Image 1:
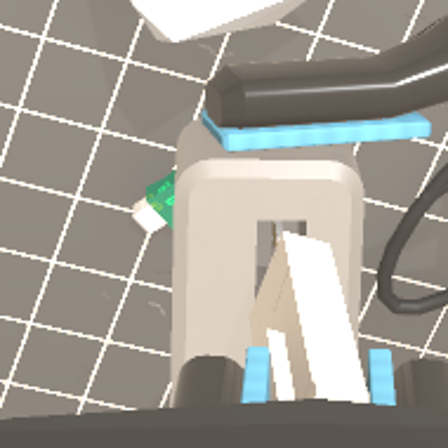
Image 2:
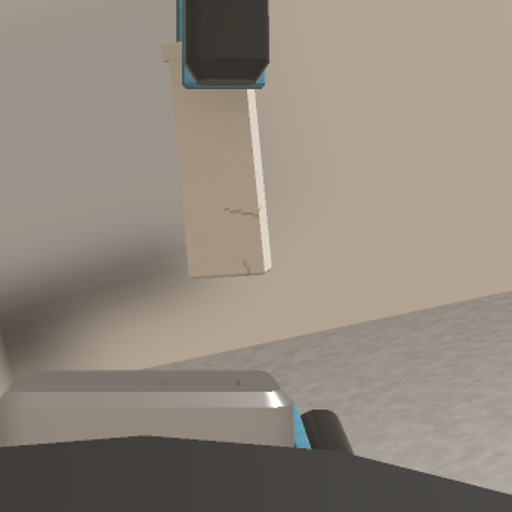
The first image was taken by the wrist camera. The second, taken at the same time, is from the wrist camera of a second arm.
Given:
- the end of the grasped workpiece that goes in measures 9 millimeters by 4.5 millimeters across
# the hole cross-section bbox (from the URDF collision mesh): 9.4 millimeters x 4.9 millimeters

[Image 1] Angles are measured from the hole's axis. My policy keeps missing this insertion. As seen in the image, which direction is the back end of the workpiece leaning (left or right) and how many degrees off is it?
Right, 1.6 degrees
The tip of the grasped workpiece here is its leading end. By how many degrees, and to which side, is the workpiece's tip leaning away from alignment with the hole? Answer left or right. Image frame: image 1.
1.6 degrees, left
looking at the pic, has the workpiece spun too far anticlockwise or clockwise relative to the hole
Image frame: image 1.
clockwise
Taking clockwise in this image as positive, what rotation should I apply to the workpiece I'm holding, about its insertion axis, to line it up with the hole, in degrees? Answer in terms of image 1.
-17.9°
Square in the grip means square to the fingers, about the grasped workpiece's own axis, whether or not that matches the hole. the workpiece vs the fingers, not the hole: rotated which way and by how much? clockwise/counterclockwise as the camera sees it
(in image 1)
clockwise, 19.7°
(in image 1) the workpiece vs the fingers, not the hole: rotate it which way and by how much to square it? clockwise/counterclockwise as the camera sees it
counterclockwise, 19.7°
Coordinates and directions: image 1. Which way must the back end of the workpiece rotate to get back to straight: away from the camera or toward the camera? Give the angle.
Toward the camera, 5.7°
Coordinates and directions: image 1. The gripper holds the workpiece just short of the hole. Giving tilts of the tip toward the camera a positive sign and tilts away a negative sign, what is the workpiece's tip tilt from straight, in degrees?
+5.7°
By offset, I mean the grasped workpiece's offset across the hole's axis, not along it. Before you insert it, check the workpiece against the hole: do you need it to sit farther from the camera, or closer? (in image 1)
Farther
